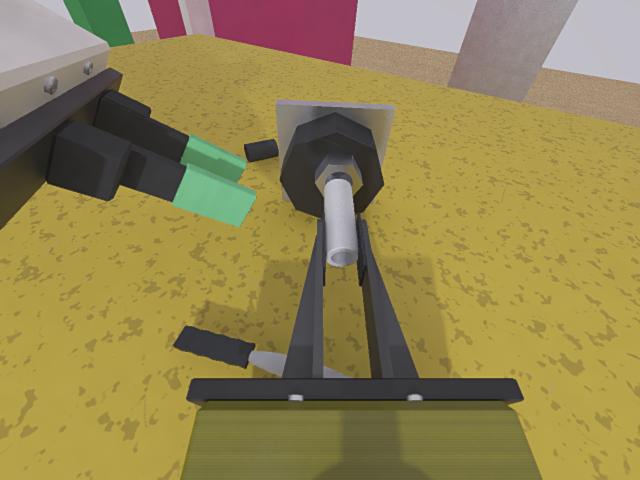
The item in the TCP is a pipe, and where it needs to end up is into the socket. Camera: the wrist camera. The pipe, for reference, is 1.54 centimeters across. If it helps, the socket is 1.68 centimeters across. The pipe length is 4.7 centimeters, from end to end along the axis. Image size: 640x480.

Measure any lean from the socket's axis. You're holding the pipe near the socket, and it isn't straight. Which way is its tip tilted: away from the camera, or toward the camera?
toward
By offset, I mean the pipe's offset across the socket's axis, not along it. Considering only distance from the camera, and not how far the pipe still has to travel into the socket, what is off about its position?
It is too close to the camera
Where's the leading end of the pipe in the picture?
[337, 189]
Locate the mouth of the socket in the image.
[338, 183]
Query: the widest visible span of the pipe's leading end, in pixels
27
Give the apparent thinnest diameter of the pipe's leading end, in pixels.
21
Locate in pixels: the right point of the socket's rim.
[352, 182]
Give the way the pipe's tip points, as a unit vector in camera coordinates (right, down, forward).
[0.00, -0.78, 0.62]
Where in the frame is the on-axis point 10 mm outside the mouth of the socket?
[339, 193]
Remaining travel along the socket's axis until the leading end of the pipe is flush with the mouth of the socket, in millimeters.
12 mm
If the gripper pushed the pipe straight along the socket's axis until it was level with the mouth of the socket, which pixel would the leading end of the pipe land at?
[337, 178]
